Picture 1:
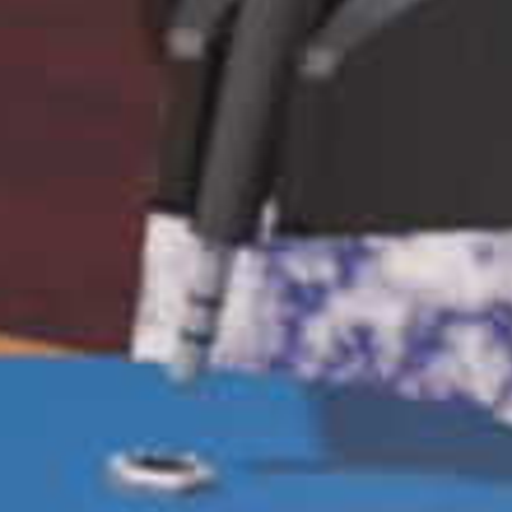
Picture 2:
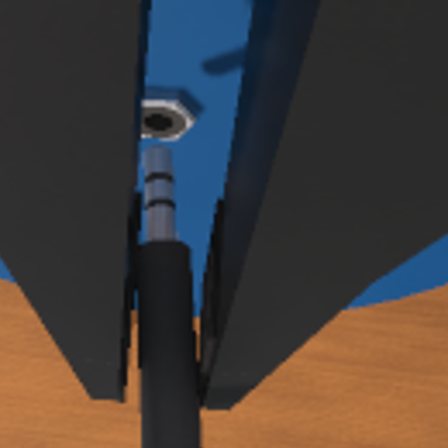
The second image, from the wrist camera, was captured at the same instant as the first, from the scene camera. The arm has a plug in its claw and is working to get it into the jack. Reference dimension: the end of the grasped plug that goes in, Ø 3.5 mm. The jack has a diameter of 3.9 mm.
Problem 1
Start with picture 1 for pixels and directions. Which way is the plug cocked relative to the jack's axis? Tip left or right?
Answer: left
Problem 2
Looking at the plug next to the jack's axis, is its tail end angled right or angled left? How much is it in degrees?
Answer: right, 7°
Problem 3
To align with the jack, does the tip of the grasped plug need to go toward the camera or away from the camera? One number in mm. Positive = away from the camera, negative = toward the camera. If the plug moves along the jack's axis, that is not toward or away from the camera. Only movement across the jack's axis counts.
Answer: -4.2
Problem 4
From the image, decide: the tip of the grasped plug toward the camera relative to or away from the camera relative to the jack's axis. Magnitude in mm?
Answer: away, 4.2 mm
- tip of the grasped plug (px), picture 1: [185, 382]
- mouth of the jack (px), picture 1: [161, 464]
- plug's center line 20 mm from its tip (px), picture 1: [238, 172]
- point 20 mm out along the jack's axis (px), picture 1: [188, 250]
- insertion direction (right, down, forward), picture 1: [-0.06, 0.90, 0.43]
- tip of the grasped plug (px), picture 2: [157, 149]
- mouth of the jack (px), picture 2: [158, 122]
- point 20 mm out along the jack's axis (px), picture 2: [145, 263]
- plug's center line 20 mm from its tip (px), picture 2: [164, 298]
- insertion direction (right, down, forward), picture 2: [0.08, -0.90, 0.43]
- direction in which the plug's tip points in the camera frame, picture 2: [-0.04, -0.90, 0.43]
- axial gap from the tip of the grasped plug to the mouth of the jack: 6.7 mm
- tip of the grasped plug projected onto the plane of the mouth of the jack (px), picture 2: [161, 103]
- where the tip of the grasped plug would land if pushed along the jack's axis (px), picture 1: [176, 453]
